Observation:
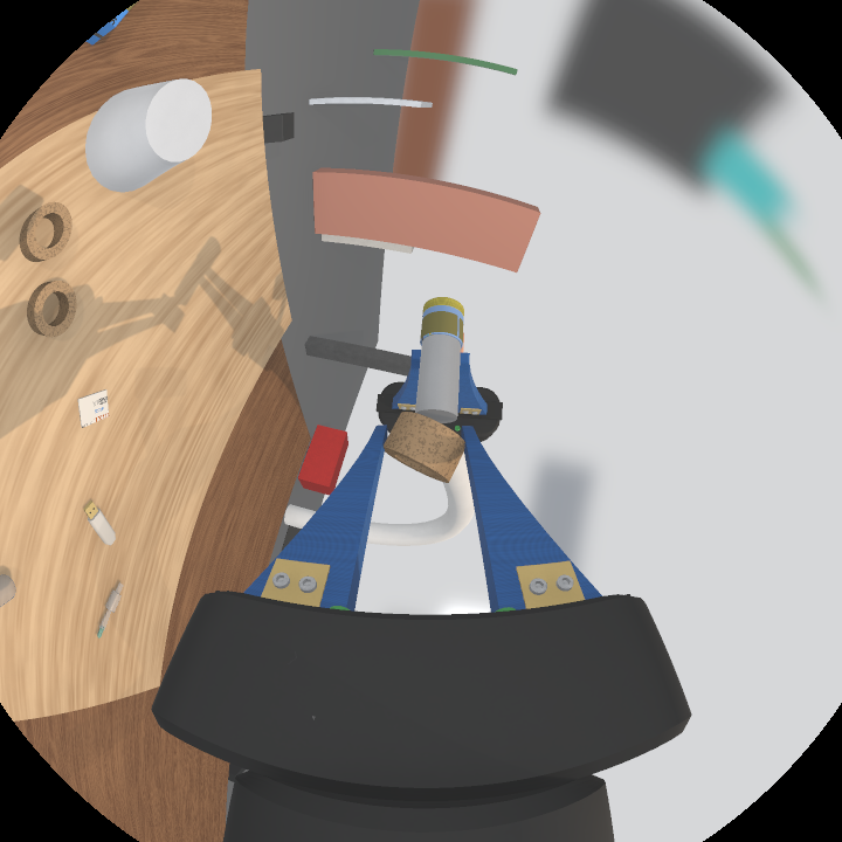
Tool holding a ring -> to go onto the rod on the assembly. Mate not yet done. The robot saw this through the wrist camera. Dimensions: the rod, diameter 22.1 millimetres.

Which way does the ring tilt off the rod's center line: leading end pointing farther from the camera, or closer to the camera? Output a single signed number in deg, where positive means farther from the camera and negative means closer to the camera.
-1

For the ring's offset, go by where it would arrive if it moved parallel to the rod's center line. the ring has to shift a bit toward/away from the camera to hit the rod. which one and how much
away, 3.2 mm

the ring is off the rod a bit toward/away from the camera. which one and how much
toward, 3.2 mm

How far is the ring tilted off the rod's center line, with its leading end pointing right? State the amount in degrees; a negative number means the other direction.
22

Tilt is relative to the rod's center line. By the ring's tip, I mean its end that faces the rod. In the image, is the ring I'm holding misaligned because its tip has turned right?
Yes
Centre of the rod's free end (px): (436, 416)
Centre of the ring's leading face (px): (433, 430)
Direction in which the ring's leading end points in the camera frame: [0.45, -0.86, 0.25]
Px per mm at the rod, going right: 1.9
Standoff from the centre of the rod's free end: 0.0083 m
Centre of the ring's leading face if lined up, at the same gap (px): (434, 432)
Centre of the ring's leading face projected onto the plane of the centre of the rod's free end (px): (434, 414)
